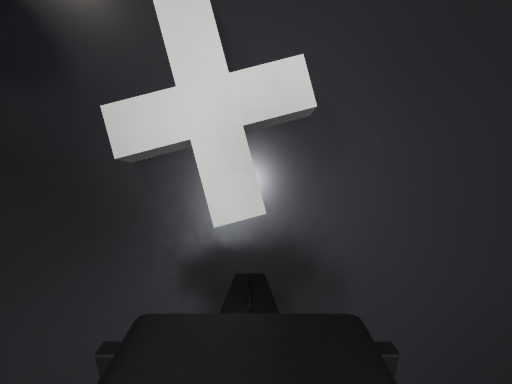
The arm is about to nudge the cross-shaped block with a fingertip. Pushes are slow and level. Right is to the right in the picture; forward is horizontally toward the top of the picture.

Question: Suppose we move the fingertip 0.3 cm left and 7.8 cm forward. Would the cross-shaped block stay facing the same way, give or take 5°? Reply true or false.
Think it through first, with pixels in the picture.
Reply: The push goes from (250, 281) to (245, 137).
In the picture, it goes mostly up.
The center of mass is at (212, 111).
The push's line passes right of the center of mass.
Pushing up, right of the center of mass, turns it counterclockwise.
Answer: false
